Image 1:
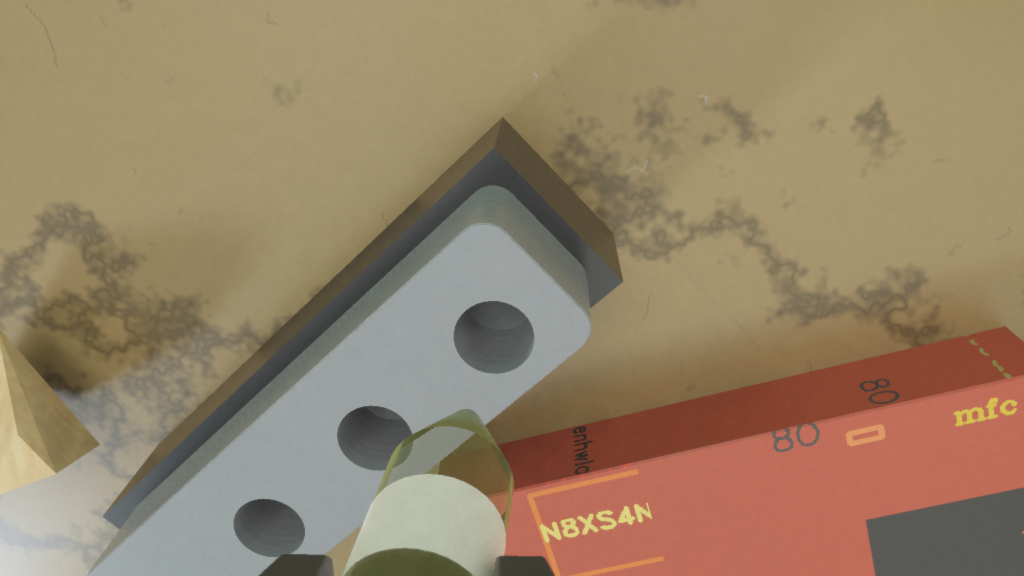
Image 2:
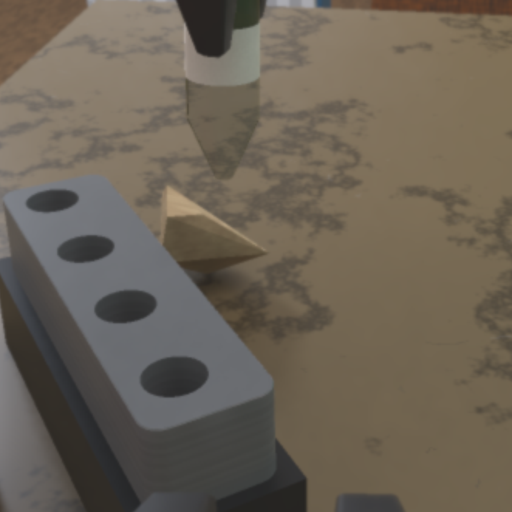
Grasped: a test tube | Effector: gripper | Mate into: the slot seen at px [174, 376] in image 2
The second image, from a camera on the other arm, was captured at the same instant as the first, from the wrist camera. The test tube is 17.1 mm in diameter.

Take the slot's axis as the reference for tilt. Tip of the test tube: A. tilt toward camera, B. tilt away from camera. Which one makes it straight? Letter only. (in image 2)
B
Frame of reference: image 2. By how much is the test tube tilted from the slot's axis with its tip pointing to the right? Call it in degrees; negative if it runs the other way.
-2
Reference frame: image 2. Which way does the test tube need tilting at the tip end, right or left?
Right
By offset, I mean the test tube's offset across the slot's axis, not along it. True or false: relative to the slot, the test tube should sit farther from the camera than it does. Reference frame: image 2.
True
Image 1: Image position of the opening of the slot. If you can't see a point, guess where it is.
(493, 338)
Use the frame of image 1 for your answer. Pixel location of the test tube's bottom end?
(466, 421)
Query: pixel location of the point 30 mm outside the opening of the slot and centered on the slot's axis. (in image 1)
(484, 406)
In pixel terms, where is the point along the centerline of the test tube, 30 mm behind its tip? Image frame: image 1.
(429, 555)
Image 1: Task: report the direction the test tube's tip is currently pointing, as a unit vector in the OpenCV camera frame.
[0.09, -0.37, 0.92]
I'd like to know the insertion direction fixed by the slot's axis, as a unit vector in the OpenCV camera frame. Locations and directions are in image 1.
[0.04, -0.38, 0.92]
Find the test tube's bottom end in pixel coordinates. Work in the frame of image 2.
(224, 176)
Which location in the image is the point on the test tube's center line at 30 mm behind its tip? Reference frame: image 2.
(222, 58)
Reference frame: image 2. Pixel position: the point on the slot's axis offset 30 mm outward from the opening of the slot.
(167, 281)
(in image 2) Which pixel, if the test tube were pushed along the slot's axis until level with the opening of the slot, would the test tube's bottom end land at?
(233, 385)
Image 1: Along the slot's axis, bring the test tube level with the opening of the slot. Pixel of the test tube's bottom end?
(493, 268)
